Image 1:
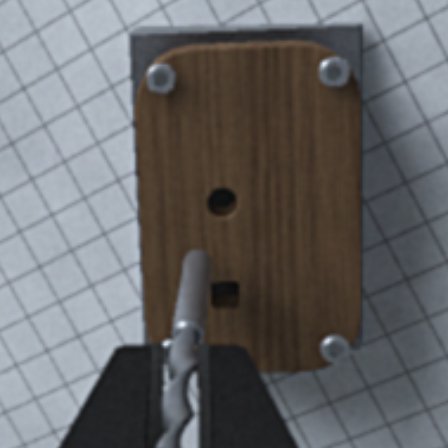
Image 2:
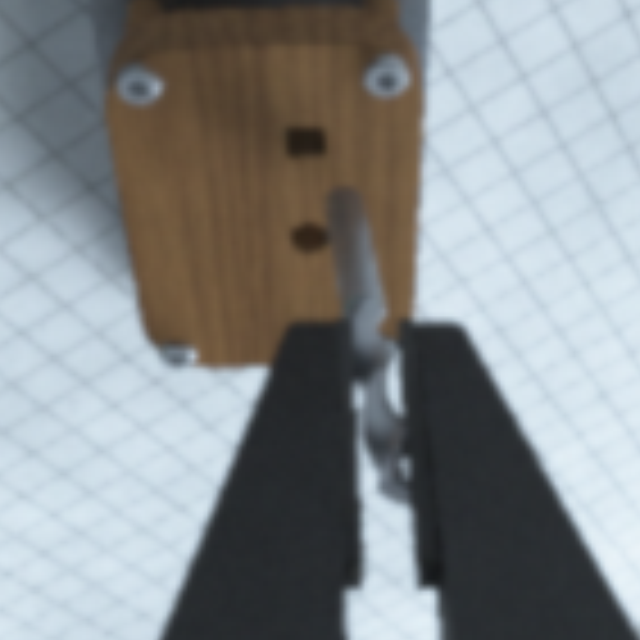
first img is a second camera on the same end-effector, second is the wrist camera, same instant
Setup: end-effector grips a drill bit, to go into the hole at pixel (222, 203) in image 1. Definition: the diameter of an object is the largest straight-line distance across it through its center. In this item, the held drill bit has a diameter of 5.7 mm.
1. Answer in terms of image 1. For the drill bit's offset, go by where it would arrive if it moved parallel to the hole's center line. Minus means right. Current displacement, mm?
5 mm
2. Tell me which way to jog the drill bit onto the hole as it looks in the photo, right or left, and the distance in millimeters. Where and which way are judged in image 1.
Right, 5 millimeters
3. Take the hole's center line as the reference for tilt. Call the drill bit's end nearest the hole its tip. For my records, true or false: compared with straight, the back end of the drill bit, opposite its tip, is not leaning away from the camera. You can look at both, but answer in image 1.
False
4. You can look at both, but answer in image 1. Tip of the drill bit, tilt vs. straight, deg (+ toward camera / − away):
11°
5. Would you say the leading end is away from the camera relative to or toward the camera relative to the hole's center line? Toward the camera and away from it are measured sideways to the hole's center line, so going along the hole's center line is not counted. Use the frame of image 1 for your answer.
away
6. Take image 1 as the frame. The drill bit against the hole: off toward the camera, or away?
away
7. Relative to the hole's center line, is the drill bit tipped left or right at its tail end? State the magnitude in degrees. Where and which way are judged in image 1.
left, 4°
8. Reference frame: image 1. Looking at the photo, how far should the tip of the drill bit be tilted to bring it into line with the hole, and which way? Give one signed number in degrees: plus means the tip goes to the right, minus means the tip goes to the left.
-4°
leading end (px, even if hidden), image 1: (198, 261)
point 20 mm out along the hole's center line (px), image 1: (224, 231)
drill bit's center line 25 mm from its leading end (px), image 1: (188, 329)
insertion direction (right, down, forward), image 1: [0.05, -0.24, 0.97]
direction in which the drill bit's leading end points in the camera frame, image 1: [0.11, -0.42, 0.90]
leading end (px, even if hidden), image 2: (342, 199)
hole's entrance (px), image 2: (308, 238)
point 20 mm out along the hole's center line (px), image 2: (311, 338)
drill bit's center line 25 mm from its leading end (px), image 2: (361, 303)
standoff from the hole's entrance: 3 mm
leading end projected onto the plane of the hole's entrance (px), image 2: (342, 184)
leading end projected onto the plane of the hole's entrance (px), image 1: (198, 256)
